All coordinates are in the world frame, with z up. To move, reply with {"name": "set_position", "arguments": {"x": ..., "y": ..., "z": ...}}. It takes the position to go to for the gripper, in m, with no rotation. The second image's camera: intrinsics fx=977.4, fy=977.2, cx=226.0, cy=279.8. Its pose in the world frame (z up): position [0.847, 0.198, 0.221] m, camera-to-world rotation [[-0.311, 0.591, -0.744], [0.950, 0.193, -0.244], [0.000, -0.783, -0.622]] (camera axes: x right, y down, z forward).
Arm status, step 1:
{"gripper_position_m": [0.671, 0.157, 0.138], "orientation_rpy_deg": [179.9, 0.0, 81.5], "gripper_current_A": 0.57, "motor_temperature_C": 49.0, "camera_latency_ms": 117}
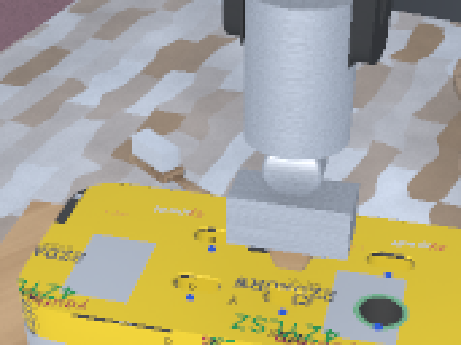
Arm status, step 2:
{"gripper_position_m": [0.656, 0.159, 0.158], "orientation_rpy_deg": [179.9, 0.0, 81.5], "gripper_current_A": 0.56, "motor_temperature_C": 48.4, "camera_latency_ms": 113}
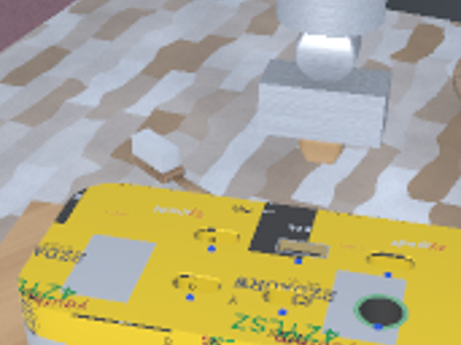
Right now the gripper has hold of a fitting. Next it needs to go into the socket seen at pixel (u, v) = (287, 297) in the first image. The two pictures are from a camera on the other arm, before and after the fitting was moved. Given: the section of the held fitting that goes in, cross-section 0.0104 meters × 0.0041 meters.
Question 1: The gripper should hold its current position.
{"name": "set_position", "arguments": {"x": 0.656, "y": 0.159, "z": 0.158}}

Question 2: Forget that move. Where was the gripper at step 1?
[0.671, 0.157, 0.138]
